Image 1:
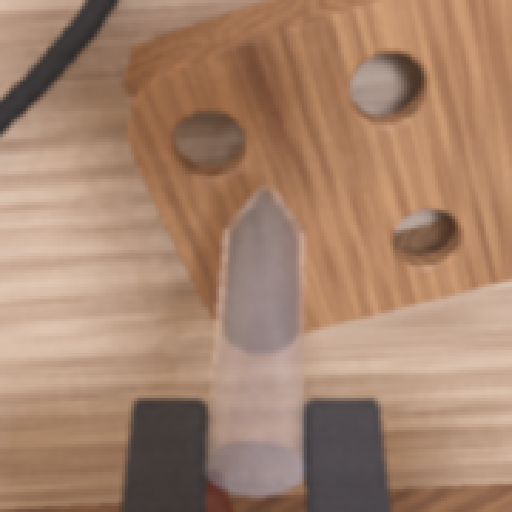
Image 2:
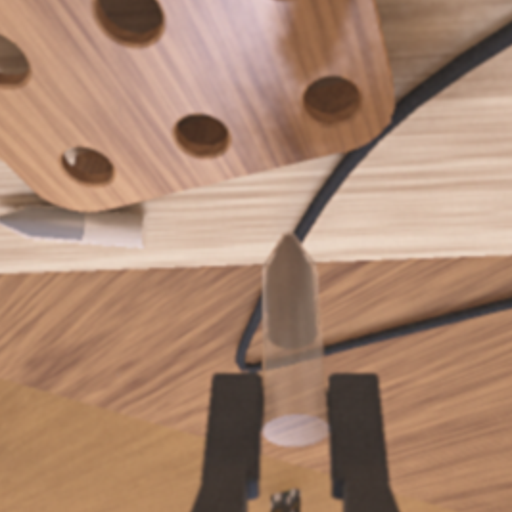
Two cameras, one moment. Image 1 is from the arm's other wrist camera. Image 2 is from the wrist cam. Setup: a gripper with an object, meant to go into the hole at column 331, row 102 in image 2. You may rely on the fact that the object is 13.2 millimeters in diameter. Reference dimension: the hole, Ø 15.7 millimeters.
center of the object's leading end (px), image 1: (266, 193)
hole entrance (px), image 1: (209, 145)
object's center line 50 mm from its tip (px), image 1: (256, 430)
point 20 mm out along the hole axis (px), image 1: (206, 196)
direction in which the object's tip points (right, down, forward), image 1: [0.04, -0.75, 0.66]
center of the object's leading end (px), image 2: (288, 236)
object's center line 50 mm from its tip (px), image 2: (295, 404)
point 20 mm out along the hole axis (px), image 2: (333, 155)
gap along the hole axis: 37.0 mm
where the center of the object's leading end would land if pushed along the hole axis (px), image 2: (289, 135)
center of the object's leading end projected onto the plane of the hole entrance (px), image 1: (263, 96)
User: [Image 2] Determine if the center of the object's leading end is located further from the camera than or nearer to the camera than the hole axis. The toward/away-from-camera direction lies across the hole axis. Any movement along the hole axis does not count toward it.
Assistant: further
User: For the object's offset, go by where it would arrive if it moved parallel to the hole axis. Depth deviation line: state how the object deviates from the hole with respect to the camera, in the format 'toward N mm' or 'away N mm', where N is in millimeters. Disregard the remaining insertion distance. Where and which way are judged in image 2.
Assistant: away 11.0 mm
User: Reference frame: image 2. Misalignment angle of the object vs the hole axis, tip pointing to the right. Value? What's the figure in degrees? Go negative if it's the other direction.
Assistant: -3
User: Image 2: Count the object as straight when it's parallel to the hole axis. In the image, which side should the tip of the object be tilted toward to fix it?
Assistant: Right
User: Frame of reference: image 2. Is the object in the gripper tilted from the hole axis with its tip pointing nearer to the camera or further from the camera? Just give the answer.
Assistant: further
